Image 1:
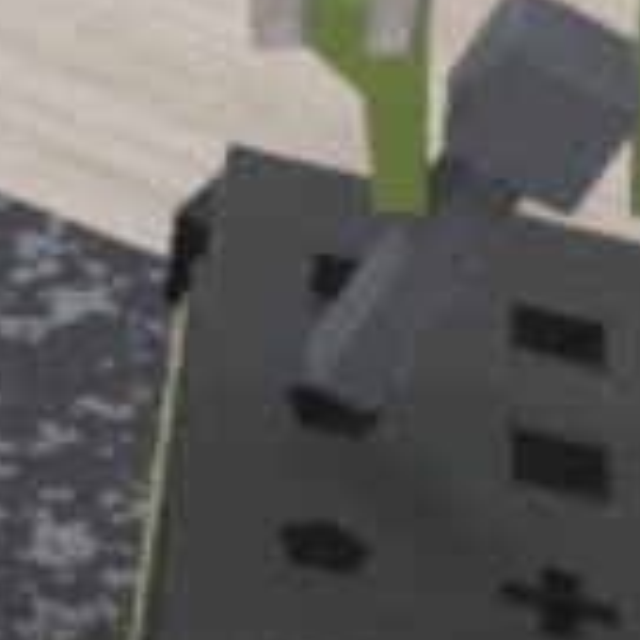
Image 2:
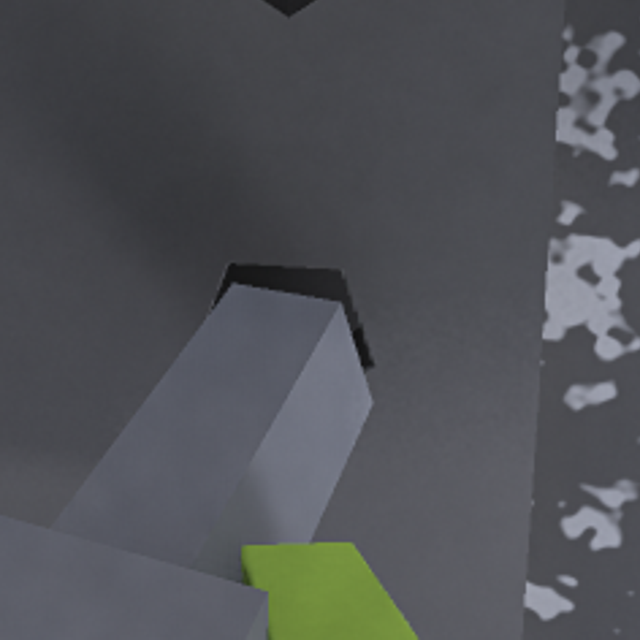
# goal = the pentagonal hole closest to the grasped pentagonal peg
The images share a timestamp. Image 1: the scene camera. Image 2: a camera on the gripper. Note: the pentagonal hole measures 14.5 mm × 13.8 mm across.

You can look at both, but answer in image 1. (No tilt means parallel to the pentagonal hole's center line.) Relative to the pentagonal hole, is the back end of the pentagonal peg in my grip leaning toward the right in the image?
Yes
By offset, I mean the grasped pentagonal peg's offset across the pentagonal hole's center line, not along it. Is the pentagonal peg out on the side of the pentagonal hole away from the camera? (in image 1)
No
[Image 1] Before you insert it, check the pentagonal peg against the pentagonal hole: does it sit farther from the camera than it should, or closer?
Closer
